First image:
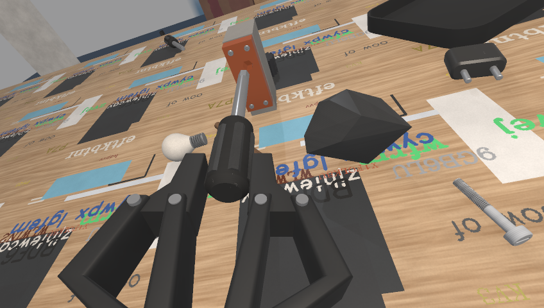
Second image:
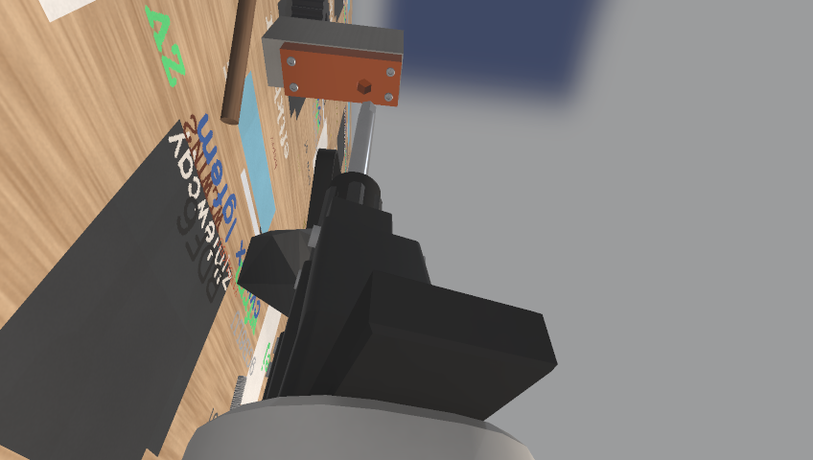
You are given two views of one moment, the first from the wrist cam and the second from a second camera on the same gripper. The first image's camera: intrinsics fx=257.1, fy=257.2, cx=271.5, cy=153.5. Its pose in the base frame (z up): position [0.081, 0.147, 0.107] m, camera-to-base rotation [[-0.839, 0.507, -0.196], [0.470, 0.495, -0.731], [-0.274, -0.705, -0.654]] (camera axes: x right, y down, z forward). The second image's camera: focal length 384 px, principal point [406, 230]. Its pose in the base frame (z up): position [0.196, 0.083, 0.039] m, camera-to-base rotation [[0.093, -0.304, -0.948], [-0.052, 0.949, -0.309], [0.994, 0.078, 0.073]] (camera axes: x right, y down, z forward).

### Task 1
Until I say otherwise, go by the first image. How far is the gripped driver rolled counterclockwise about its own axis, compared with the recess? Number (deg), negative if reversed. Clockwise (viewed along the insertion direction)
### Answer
-16
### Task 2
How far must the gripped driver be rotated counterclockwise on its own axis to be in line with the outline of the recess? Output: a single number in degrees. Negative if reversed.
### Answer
16
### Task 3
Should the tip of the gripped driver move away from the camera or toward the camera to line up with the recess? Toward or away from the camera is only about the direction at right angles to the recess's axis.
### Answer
away
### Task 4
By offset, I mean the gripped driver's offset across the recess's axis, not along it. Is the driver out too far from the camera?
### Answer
No
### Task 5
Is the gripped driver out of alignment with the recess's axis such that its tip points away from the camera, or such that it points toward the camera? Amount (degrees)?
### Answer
0°
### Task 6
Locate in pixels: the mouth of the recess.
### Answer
[247, 65]
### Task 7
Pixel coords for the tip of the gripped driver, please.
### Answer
[244, 74]
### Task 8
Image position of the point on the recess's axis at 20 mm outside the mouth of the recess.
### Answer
[246, 76]
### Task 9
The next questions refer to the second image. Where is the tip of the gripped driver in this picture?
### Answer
[368, 107]
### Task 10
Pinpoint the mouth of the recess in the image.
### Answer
[364, 86]
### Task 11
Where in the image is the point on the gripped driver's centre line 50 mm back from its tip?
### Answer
[359, 164]
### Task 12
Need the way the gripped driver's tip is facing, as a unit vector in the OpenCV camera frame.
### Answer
[0.00, -0.69, 0.72]
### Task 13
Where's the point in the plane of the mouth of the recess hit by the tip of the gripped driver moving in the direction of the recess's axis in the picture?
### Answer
[371, 87]
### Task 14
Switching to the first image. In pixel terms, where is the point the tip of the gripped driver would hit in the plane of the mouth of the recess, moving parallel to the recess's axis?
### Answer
[246, 60]
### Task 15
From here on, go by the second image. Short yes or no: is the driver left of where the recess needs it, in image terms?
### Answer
No
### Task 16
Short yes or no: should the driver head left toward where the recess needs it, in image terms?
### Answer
Yes
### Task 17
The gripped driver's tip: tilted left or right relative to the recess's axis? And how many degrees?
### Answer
0°
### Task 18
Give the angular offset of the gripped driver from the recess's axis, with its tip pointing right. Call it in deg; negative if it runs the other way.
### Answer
0
